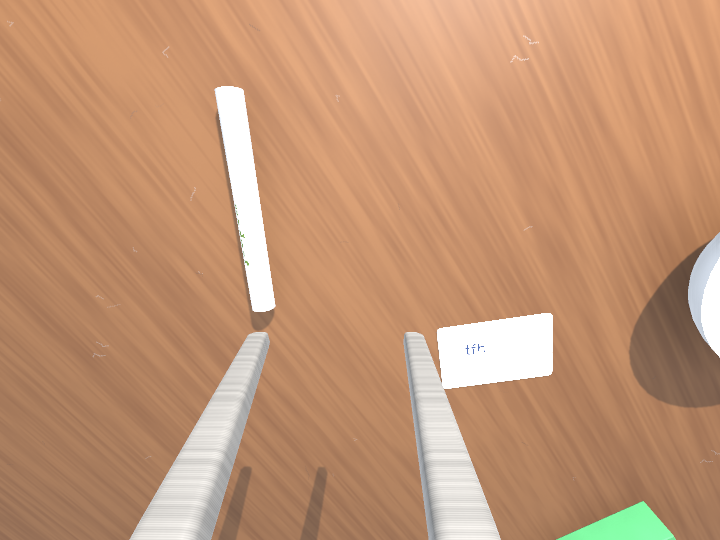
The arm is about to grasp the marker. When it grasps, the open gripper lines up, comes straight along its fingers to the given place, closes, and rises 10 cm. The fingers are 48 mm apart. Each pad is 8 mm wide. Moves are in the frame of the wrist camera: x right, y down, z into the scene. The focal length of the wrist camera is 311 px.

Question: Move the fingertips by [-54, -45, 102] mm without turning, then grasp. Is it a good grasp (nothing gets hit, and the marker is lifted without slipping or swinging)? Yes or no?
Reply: Yes
